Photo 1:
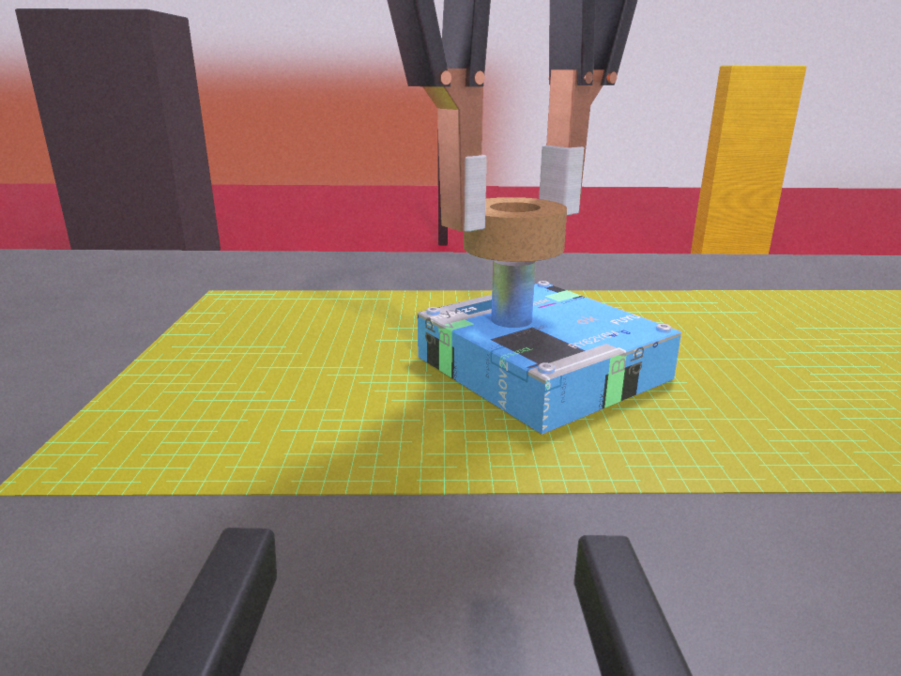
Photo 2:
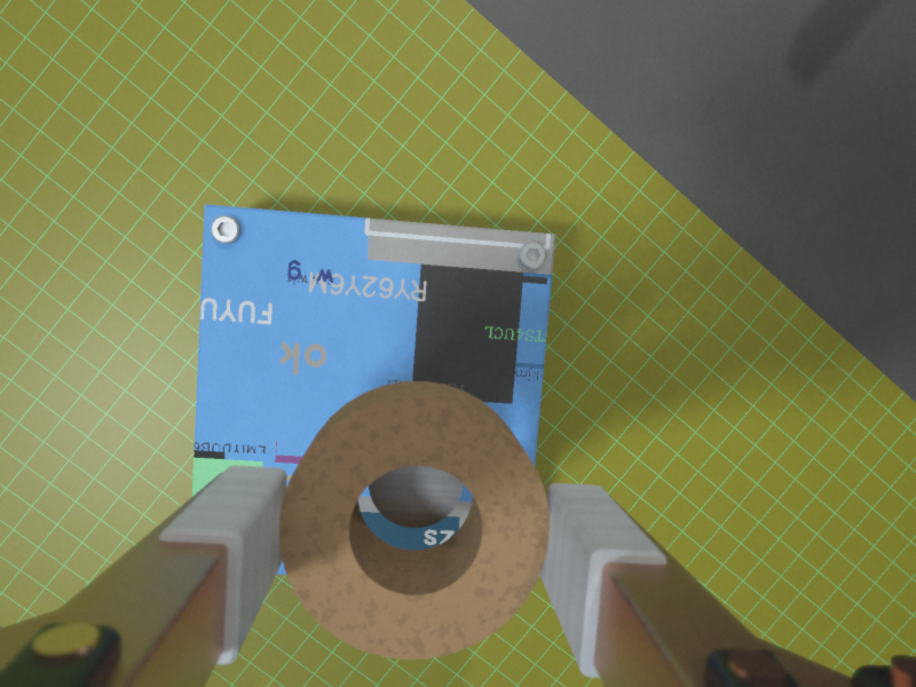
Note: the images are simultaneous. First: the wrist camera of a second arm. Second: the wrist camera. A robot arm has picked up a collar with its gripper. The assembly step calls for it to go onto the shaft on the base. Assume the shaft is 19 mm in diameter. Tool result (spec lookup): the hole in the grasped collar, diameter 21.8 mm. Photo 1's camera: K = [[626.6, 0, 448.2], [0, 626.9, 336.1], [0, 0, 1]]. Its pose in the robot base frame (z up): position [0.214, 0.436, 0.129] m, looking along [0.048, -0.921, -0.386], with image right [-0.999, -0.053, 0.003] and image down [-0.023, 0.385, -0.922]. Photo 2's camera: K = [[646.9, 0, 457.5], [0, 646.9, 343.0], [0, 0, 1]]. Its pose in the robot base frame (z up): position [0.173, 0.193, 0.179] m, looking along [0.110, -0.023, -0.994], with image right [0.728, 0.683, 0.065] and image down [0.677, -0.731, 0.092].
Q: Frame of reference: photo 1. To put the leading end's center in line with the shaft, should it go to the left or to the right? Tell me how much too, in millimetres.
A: right, 1 mm

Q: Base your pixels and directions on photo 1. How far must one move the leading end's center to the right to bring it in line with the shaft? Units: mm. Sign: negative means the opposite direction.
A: 1

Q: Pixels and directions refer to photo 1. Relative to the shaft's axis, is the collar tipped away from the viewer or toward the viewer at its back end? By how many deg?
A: toward, 0.3°
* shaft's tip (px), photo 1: [514, 260]
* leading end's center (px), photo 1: [513, 248]
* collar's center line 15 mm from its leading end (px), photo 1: [514, 214]
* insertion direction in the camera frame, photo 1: [0.00, 0.92, 0.39]
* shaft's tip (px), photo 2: [416, 482]
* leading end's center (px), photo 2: [415, 495]
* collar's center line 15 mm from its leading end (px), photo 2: [416, 523]
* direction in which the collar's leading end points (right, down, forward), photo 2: [-0.07, -0.09, 0.99]
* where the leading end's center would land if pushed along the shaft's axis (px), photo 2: [415, 486]
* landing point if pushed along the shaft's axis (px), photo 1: [513, 259]

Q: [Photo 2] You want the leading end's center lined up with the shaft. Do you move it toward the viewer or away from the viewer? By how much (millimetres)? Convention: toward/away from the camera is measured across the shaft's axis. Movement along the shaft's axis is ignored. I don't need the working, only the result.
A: toward, 1 mm

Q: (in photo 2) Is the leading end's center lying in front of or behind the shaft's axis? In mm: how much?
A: behind, 1 mm
